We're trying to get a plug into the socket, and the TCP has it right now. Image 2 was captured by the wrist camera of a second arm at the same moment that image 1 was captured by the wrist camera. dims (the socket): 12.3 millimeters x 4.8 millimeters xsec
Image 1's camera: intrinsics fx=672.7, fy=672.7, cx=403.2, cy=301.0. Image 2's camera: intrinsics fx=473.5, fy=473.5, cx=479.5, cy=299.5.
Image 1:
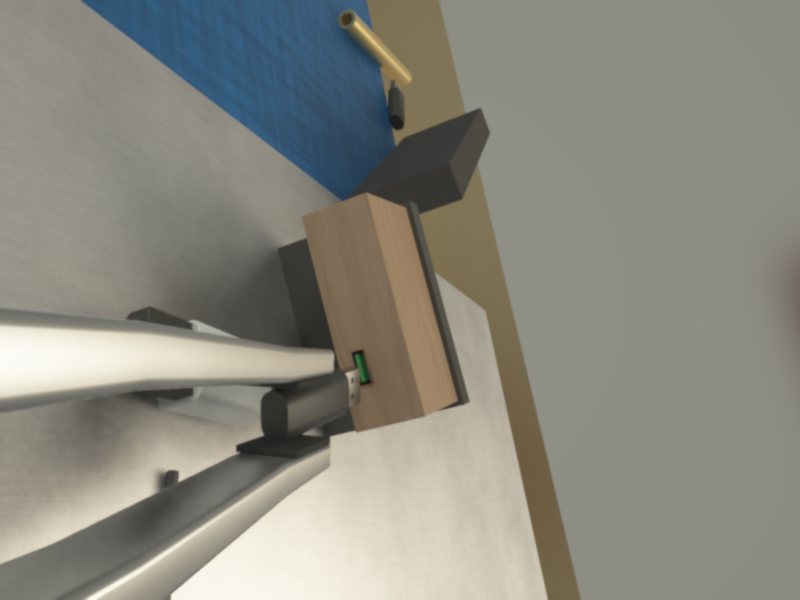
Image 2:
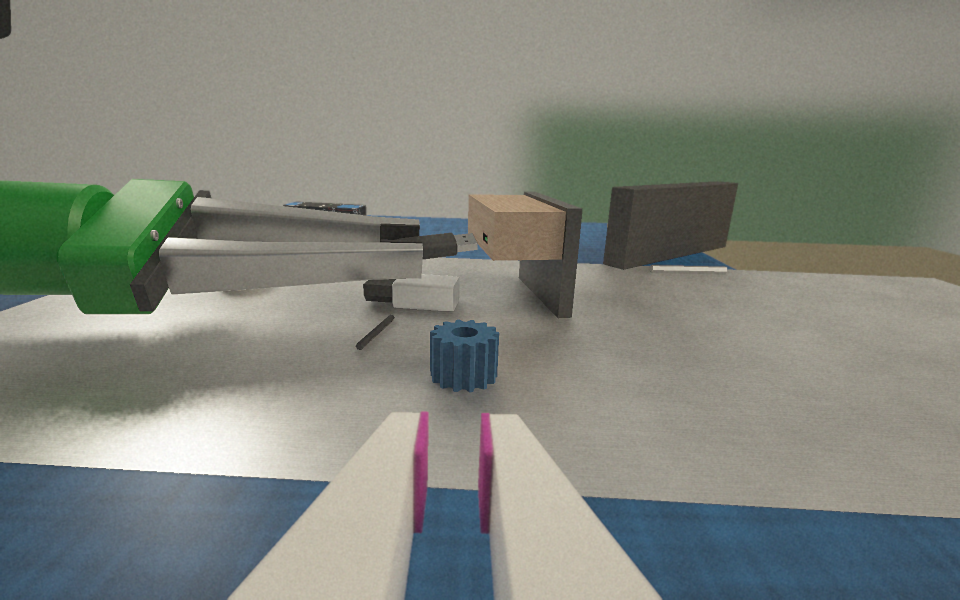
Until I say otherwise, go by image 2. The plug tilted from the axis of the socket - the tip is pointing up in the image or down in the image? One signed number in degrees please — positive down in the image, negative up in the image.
-6
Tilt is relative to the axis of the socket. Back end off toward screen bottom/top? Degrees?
Toward screen bottom, 6°
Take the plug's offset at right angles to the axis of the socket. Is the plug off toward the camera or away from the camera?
toward the camera
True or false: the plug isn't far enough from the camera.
True
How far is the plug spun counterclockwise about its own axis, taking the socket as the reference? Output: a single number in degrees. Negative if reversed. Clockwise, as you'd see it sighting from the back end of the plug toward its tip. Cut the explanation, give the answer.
-17
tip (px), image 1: (354,384)
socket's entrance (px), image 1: (361,367)
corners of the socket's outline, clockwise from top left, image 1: (351,352), (363,348), (371,383), (359,386)
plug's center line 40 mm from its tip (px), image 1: (286,411)
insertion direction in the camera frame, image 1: [0.35, 0.00, 0.94]
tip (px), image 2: (475,241)
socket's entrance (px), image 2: (485,238)
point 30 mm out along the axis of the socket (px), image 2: (433,238)
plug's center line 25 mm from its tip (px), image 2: (431,246)
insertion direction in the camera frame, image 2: [0.98, -0.03, 0.20]
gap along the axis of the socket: 7.0 mm
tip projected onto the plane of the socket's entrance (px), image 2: (487,241)
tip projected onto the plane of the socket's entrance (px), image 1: (362,382)
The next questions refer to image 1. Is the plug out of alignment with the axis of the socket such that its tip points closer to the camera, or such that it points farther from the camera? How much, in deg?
closer, 5°
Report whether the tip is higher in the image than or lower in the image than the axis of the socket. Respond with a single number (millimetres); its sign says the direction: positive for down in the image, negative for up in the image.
5.0
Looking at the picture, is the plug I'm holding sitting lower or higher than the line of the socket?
lower
